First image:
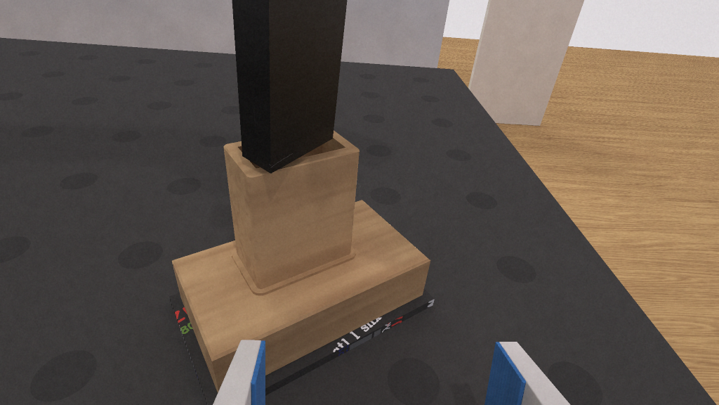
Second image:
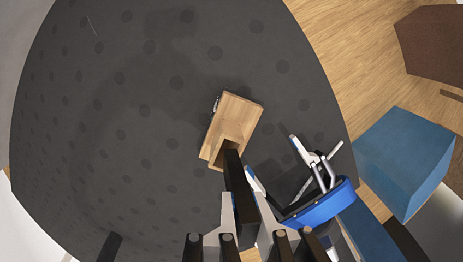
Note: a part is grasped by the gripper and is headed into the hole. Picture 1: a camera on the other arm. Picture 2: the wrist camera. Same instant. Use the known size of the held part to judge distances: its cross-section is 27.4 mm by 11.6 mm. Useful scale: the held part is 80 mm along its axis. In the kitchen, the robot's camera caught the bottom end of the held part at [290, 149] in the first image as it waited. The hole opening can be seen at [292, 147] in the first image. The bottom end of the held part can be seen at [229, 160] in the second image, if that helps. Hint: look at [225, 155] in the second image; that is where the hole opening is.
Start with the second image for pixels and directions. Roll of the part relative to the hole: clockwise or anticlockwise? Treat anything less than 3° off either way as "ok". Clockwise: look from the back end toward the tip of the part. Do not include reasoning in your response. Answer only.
anticlockwise

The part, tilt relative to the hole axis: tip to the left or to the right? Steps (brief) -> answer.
Tip at [229, 160]
50 mm back along its center line: [239, 200]
If it were straight, that would be at [232, 198]
The difference has a component of 7.3 px to the right
At about 1.44 px/mm, that's 7.3 / 1.44 = 5.1 mm
Its back end leans asin(5.1 / 50) = 6° that way, so its tip points to the left
Answer: left

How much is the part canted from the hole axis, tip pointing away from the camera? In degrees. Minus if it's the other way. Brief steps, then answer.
If it were straight, the part would be seen about 32° from end-on
It's seen about 36° from end-on
Its back end leans 36 - 32 = 4° further from the camera, so its tip points nearer to the camera
Answer: -4

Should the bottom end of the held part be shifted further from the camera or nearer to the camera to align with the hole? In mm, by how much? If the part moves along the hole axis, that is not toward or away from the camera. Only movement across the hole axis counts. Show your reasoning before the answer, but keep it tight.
The second image: tip at [229, 160], hole at [225, 155]
The first image: tip at [290, 149], hole at [292, 147]
Let g be the gap along the axis, d the offset away from the second image's camera, and s the offset to the right in the second image
s ≈ 3.1 mm
In the second image it looks 5.4 mm out along the axis: 0.5 g + 0.87 d - 0.02 s = 5.4
In the first image it looks -0.7 mm out along the axis: 0.89 g - 0.35 d - 0.29 s = -0.7
Solving: g = 2.2 mm, d = 5.0 mm
Answer: nearer, 5.0 mm

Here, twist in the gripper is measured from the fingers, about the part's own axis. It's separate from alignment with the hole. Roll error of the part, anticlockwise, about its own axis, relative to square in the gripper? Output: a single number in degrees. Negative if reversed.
+2
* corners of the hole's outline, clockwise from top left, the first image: [237, 146], [322, 129], [345, 147], [256, 168]
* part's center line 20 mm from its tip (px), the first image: [291, 89]
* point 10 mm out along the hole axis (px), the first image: [292, 118]
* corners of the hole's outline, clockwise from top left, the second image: [224, 138], [240, 143], [227, 170], [212, 165]
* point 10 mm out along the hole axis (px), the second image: [226, 160]
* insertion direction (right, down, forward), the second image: [-0.04, -0.37, 0.93]
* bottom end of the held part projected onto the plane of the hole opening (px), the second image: [229, 159]
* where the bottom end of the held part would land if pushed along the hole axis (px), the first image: [290, 155]
